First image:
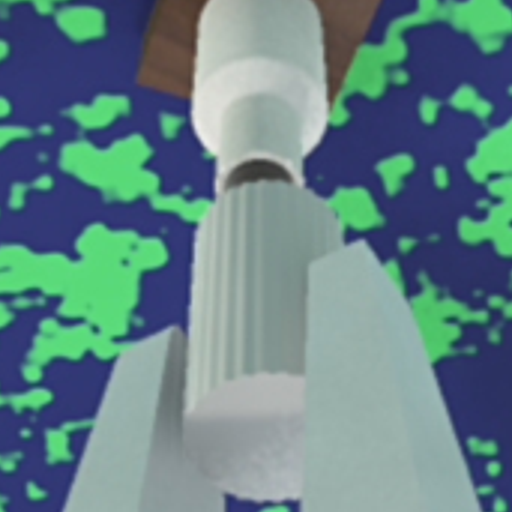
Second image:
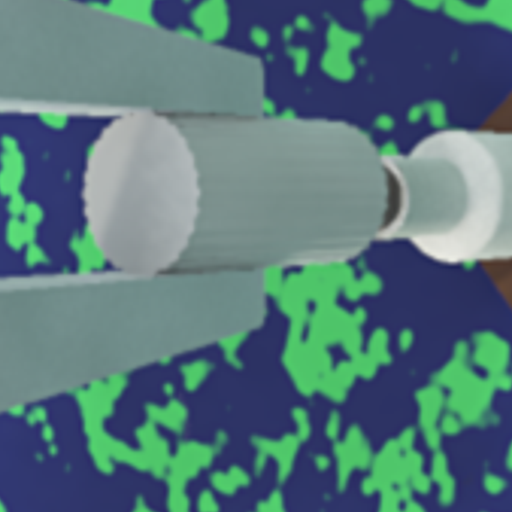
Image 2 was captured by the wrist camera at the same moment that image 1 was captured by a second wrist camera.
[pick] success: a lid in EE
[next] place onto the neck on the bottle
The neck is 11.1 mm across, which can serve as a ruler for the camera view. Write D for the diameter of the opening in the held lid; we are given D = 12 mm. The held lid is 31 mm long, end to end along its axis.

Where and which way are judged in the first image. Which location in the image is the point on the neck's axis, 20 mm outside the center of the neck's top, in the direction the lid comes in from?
(259, 295)
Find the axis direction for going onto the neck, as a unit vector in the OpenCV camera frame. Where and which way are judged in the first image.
[0.00, -0.45, 0.89]
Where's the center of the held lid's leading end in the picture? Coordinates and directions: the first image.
(269, 239)
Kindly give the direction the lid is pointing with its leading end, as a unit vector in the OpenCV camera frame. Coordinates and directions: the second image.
[0.51, 0.01, 0.86]
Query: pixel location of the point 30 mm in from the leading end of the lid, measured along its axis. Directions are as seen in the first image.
(270, 432)
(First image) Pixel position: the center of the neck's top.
(259, 188)
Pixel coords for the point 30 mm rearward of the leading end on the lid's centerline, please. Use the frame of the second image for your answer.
(146, 193)
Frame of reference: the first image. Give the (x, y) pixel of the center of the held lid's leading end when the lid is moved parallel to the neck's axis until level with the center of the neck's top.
(269, 191)
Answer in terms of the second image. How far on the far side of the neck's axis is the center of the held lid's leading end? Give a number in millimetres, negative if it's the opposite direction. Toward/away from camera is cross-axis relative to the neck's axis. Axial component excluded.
-1.1
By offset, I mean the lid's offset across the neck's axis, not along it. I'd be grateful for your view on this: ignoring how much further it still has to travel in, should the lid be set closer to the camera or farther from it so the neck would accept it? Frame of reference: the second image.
farther
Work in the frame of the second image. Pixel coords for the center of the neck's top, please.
(374, 197)
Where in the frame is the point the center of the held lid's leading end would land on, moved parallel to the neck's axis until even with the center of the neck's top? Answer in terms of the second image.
(381, 191)
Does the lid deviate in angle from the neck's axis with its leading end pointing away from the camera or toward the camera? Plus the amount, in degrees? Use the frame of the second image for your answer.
0°
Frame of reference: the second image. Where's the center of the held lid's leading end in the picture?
(333, 191)
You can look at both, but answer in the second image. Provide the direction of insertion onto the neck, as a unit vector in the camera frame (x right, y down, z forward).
[0.51, 0.01, 0.86]
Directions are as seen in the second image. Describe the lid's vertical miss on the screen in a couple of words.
Too far up
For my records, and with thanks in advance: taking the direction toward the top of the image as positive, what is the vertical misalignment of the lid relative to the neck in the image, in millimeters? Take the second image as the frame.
+0.8 mm
